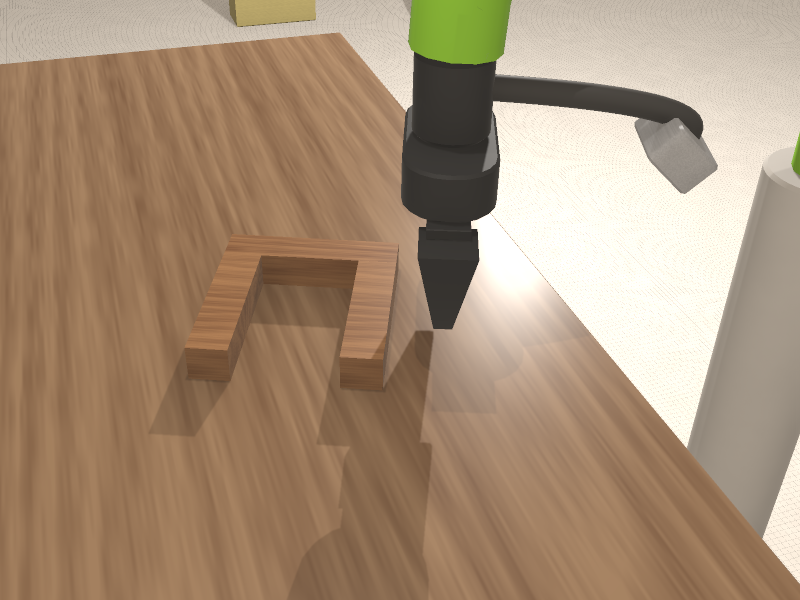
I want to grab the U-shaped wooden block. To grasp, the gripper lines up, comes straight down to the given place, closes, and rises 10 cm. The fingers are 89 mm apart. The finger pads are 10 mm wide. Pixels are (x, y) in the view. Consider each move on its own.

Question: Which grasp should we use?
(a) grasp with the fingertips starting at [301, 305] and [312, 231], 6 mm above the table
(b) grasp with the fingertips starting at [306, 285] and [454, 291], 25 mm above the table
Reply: (a)
